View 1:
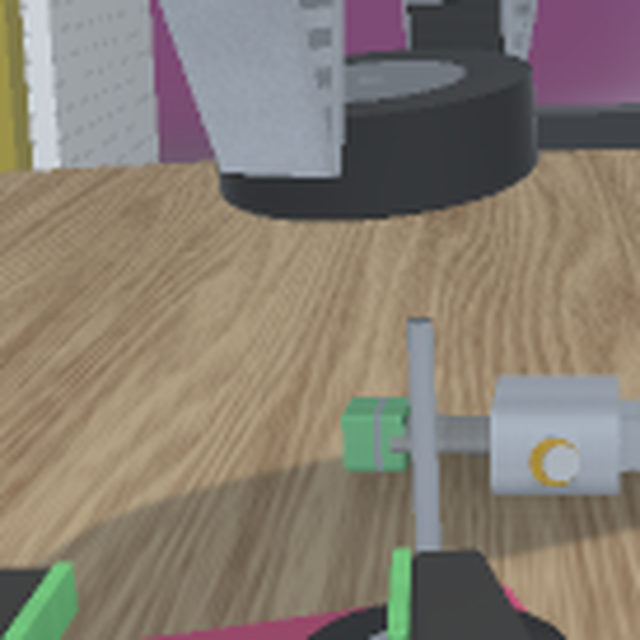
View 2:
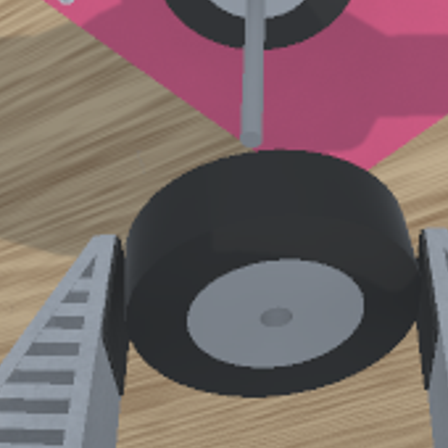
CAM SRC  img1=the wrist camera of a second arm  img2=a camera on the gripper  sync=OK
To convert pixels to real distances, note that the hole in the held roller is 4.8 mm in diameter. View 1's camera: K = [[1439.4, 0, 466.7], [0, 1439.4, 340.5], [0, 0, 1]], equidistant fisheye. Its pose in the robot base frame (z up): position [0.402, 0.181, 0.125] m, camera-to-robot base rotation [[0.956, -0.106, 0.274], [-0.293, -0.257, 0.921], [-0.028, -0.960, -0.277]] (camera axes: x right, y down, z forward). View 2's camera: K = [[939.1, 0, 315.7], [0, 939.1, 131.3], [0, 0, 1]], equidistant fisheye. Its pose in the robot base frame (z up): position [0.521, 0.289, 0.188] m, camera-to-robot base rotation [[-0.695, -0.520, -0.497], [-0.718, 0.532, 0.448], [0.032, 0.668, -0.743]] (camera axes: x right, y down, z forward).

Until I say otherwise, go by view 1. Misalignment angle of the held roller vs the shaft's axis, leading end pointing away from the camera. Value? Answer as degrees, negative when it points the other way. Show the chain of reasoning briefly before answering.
If it were straight, the held roller would be seen about 81° from end-on
It's seen about 75° from end-on
Its rear end leans 81 - 75 = 6° closer to the camera, so its leading end points farther from the camera
So: 6
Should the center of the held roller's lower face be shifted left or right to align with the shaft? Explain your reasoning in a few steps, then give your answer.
Leading end at (379, 175), shaft at (419, 320)
Gap along the axis ≈ 20.5 mm
Pushed straight on, it lands at (385, 321)
Its miss has a component of 34.2 px left
Scale that way ≈ 7.23 px/mm
Offset = 34.2 / 7.23 = 4.7 mm
So: right
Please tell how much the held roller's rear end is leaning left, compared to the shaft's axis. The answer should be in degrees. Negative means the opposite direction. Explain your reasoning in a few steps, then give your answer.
Leading end at (379, 175)
10 mm back along its center line: (371, 103)
If it were straight, that would be at (376, 101)
The difference has a component of 4.5 px left
At about 7.5 px/mm, that's 4.5 / 7.5 = 0.6 mm
Its rear end leans asin(0.6 / 10) = 3° that way, so its leading end points right
So: 3
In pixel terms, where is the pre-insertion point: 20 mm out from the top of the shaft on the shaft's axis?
(414, 177)
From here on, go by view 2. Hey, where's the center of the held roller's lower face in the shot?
(266, 249)
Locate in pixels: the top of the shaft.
(251, 139)
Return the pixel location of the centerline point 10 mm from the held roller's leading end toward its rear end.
(273, 300)
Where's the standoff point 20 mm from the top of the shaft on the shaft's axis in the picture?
(248, 229)
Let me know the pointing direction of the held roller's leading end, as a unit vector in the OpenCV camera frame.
[-0.15, -0.66, 0.73]
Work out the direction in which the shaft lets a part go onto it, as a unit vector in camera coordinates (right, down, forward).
[-0.03, -0.67, 0.74]
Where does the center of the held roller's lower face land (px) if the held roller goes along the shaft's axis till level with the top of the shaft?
(266, 157)
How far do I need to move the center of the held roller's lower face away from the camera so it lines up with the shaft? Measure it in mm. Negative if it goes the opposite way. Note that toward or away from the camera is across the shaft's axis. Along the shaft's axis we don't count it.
-3.9
